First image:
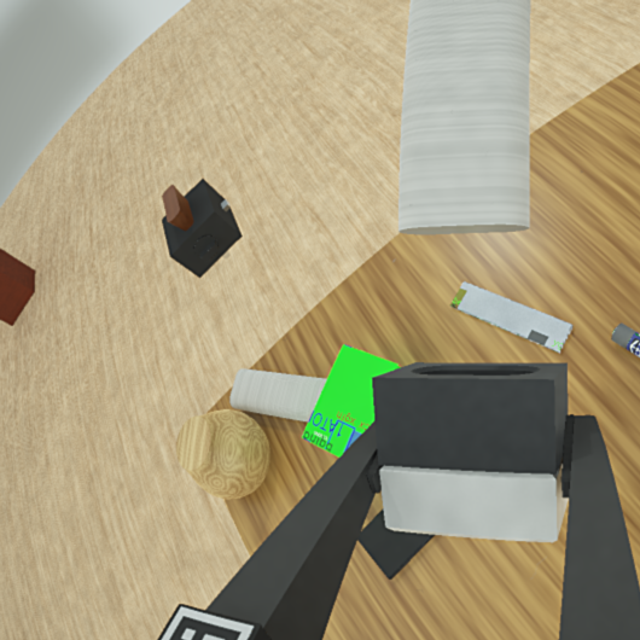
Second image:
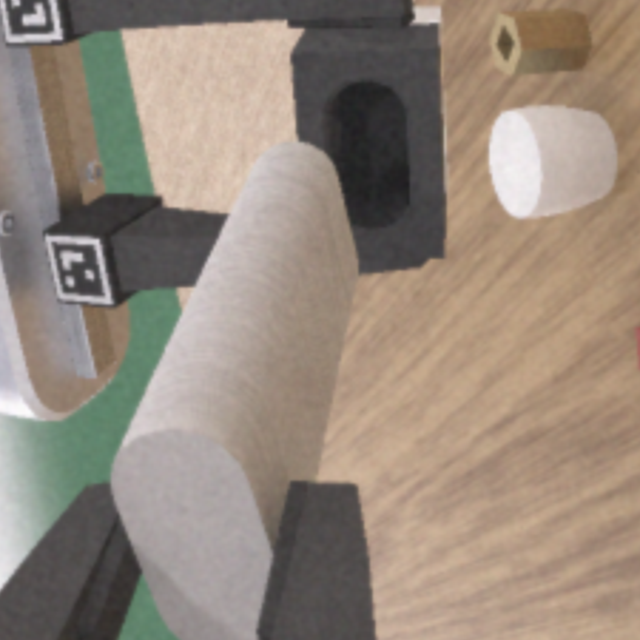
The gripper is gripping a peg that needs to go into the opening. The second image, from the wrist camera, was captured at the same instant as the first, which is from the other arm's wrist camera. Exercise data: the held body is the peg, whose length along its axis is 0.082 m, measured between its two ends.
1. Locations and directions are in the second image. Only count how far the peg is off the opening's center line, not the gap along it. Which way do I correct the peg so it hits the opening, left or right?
right
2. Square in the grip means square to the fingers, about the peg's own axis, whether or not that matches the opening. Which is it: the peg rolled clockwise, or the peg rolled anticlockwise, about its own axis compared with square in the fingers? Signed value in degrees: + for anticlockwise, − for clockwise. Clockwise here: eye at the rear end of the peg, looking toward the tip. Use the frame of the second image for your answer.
9
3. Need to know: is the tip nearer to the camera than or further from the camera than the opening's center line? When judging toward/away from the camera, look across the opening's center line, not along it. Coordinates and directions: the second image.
Further
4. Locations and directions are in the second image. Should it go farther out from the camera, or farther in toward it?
Farther in toward the camera, 3 mm.
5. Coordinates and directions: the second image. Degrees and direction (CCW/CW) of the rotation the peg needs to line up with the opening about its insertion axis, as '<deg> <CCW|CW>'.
9 CW
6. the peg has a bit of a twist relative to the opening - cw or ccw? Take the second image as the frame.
ccw
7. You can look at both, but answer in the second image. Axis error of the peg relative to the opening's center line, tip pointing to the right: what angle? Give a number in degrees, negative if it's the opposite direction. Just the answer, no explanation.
0
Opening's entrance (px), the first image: [474, 369]
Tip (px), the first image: [463, 229]
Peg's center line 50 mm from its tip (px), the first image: [469, 14]
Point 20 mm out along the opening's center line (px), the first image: [472, 278]
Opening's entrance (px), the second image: [369, 158]
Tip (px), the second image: [305, 225]
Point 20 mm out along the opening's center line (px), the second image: [359, 199]
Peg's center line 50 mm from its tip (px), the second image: [252, 387]
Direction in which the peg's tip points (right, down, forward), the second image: [0.02, -0.45, 0.89]
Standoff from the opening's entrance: 30 mm
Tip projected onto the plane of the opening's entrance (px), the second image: [326, 161]
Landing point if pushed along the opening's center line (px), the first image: [466, 374]
